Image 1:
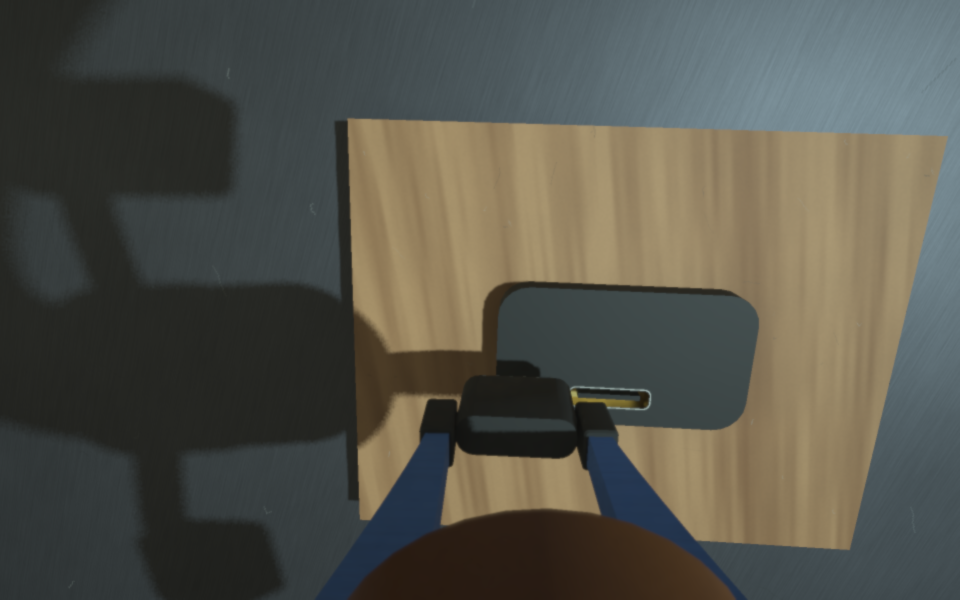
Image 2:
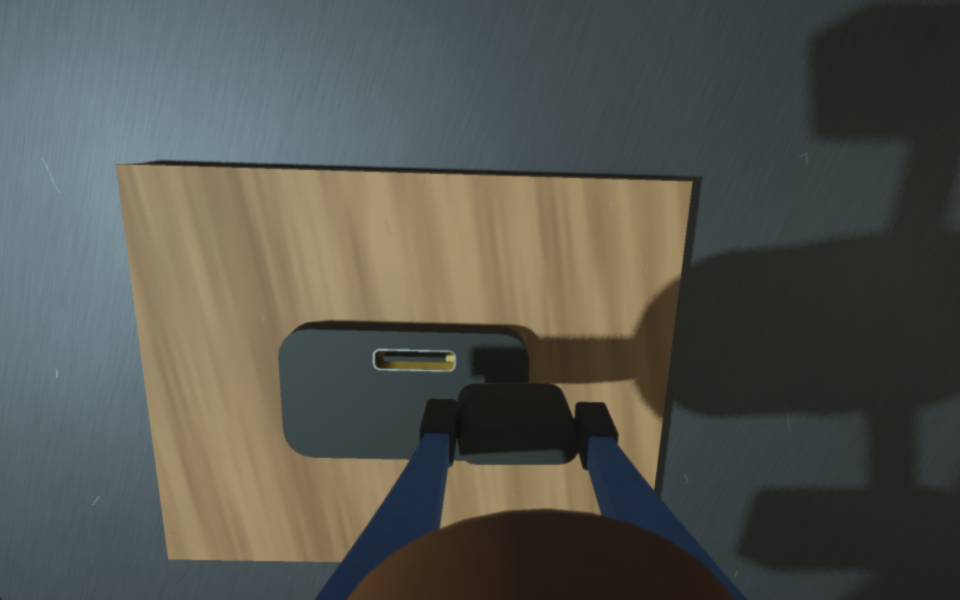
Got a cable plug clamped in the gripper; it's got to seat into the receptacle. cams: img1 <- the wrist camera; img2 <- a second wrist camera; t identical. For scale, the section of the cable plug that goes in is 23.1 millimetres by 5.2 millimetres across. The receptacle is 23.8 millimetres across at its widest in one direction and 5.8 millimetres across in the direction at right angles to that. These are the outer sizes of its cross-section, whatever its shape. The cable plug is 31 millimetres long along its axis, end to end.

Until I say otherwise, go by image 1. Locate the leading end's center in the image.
(516, 384)
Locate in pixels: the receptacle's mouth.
(609, 398)
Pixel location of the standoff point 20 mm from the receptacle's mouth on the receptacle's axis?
(621, 429)
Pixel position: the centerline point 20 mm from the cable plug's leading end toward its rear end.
(516, 415)
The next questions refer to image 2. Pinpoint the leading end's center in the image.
(509, 391)
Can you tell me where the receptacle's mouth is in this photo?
(414, 360)
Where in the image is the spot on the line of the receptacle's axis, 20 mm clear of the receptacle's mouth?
(406, 387)
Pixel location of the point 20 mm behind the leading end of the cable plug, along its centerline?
(515, 423)
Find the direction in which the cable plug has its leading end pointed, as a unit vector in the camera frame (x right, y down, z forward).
[-0.03, -0.26, 0.96]
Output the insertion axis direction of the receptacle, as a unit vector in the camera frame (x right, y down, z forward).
[-0.01, -0.26, 0.97]
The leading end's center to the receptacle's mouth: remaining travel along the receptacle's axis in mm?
7.1 mm
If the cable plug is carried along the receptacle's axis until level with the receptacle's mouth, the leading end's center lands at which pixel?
(507, 381)
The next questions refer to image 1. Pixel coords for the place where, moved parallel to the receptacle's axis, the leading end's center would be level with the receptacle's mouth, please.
(516, 374)
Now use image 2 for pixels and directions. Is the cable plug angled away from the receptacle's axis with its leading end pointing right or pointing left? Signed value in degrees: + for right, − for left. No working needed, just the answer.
-1
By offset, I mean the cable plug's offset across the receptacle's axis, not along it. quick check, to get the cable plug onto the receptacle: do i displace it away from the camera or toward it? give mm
toward the camera, 5.3 mm
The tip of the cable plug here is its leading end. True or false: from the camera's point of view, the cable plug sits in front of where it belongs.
False
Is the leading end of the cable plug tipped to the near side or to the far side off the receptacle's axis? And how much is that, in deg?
0°
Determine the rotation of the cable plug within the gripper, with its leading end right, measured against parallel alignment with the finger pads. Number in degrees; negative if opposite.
-3
